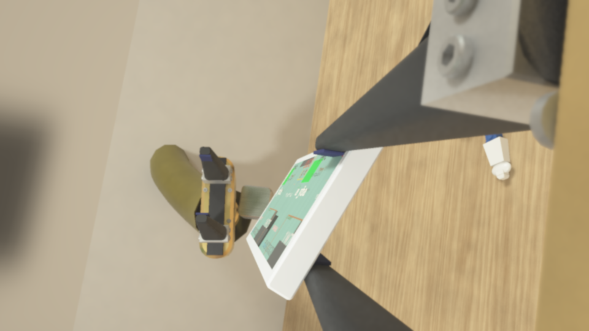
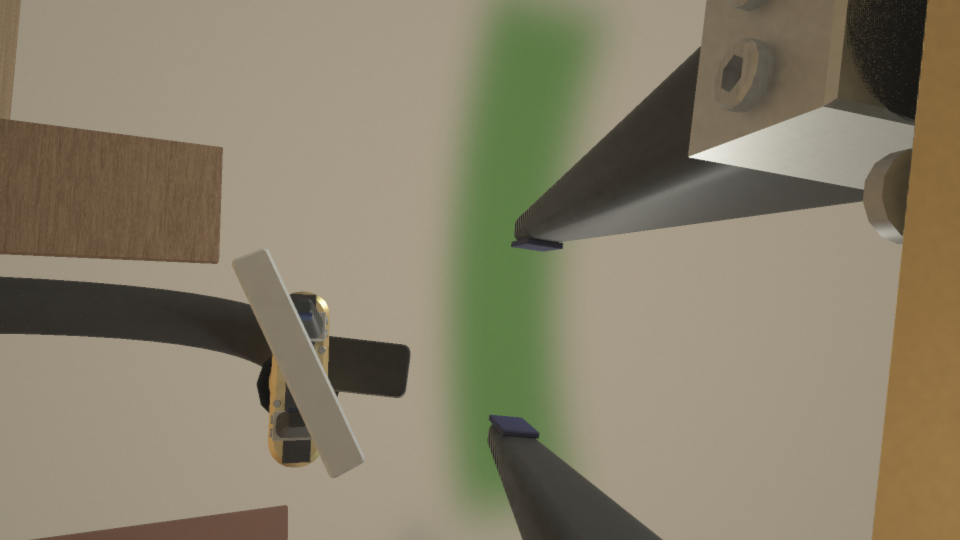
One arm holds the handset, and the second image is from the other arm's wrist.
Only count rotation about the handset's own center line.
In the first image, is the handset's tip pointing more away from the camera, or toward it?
Away
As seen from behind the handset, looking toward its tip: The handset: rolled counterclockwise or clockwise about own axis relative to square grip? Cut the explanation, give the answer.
Clockwise
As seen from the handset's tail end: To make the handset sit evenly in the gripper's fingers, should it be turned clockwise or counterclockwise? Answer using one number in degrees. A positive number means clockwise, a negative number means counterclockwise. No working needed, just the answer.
-26
